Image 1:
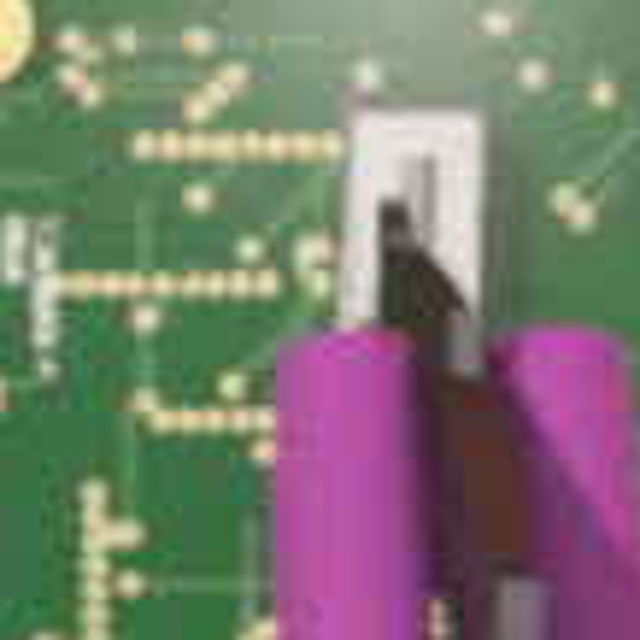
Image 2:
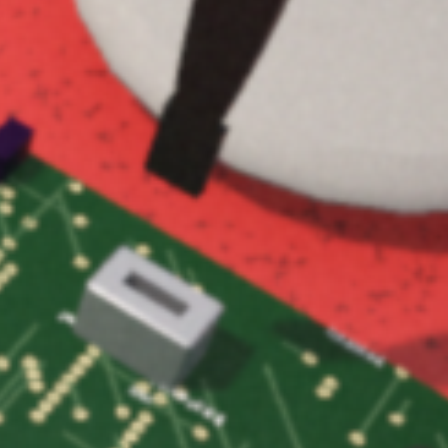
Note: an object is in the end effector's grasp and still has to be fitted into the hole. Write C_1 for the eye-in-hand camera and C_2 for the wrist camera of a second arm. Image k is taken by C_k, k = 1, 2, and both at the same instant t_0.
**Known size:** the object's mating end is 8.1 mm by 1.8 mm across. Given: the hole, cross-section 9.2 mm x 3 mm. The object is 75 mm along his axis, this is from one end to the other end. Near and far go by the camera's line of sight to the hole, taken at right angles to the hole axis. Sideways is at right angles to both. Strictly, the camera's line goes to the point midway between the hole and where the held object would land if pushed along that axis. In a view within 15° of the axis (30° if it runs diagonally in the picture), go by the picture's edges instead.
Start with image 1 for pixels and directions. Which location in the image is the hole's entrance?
[416, 217]
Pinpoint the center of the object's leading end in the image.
[388, 254]
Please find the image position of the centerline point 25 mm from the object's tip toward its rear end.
[418, 343]
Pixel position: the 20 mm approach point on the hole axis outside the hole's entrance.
[440, 275]
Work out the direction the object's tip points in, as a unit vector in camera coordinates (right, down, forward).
[0.00, -0.19, 0.98]
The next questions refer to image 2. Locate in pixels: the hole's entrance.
[156, 294]
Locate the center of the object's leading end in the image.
[172, 181]
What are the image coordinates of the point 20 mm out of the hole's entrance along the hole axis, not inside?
[195, 190]
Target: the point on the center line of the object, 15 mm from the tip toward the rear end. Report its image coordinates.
[204, 94]
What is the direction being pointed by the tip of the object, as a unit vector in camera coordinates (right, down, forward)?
[-0.12, 0.73, 0.68]
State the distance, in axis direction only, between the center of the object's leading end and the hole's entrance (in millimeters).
23
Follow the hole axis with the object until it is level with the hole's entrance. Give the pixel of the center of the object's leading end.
[129, 301]
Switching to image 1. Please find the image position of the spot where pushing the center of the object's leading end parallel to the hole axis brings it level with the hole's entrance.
[366, 190]
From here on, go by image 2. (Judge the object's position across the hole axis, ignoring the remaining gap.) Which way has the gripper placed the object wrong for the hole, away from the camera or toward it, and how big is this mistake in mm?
Toward the camera, 3 mm.
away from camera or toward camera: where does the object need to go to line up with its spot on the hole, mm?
away from camera, 3 mm
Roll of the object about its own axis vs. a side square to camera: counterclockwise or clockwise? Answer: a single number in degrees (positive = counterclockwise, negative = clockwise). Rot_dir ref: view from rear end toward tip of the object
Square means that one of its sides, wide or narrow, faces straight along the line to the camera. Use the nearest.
-15
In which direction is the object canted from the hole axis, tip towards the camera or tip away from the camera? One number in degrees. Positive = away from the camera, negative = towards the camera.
0
